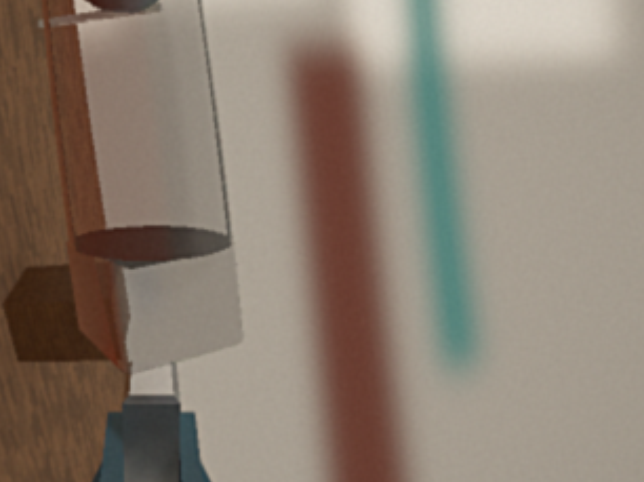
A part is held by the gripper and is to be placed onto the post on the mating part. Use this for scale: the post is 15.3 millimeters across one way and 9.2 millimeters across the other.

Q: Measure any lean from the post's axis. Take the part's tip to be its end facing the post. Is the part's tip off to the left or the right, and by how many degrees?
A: The right, 7°
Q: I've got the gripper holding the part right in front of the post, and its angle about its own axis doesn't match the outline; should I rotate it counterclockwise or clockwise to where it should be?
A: Rotate it 22° clockwise.
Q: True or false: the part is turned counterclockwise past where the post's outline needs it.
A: True
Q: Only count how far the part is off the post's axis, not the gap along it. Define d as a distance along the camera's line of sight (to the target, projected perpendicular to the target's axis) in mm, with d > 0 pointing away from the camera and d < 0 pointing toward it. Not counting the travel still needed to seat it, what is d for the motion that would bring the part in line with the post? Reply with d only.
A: 8.2
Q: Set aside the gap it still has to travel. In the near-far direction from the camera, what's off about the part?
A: It's too near the camera.
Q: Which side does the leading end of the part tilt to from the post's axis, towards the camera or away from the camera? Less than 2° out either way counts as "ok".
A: towards
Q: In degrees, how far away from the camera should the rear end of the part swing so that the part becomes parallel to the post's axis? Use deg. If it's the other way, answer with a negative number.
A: -3
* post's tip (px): (151, 376)
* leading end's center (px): (154, 336)
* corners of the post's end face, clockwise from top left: (132, 360), (170, 360), (173, 394), (129, 394)
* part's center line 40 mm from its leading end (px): (121, 67)
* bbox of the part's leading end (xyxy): [77, 307, 247, 377]
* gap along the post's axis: 10.8 mm
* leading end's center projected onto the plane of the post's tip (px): (154, 399)
